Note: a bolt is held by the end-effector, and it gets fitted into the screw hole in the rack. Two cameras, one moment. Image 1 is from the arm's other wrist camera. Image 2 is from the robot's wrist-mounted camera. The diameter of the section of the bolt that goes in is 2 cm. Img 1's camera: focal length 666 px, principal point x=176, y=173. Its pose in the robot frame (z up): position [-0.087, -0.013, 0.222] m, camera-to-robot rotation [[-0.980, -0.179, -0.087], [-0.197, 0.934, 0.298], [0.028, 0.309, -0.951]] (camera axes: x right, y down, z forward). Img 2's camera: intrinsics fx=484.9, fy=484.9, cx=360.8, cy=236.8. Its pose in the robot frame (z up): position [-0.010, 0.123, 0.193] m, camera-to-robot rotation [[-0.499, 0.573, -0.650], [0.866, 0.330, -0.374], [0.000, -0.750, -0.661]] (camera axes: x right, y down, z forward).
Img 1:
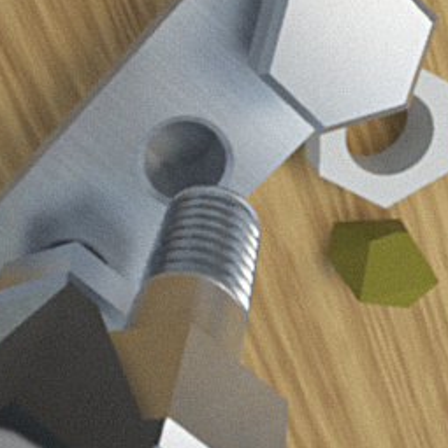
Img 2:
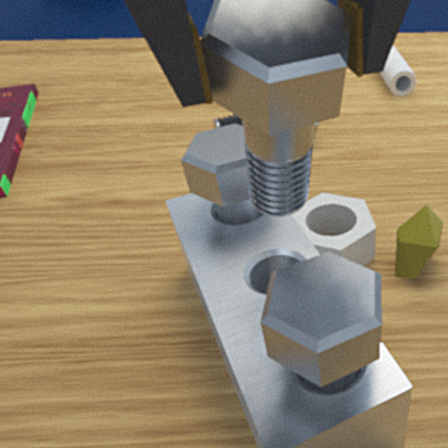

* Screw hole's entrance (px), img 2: x=276, y=270
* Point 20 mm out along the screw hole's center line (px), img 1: x=188, y=190

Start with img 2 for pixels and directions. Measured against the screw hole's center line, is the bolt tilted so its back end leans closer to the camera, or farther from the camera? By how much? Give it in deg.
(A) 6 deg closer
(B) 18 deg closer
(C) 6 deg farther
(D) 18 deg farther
B
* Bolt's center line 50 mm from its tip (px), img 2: x=279, y=69
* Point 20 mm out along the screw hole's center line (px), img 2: x=270, y=229

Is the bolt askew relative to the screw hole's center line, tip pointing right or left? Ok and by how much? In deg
Left, 5 deg

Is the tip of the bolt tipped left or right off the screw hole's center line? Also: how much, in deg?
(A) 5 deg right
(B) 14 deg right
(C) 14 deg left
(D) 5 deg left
D
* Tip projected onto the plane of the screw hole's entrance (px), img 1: x=201, y=173
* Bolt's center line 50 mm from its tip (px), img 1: x=158, y=432

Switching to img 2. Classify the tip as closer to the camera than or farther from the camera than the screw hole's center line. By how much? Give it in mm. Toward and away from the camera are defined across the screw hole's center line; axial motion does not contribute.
Farther, 2 mm

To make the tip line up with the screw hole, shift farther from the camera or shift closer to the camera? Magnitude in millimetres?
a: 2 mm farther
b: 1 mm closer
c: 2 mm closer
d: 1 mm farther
c
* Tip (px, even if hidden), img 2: x=278, y=193
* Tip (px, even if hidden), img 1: x=212, y=224
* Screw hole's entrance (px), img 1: x=185, y=163
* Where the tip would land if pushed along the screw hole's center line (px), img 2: x=288, y=265
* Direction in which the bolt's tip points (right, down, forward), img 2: [-0.15, 0.52, 0.84]
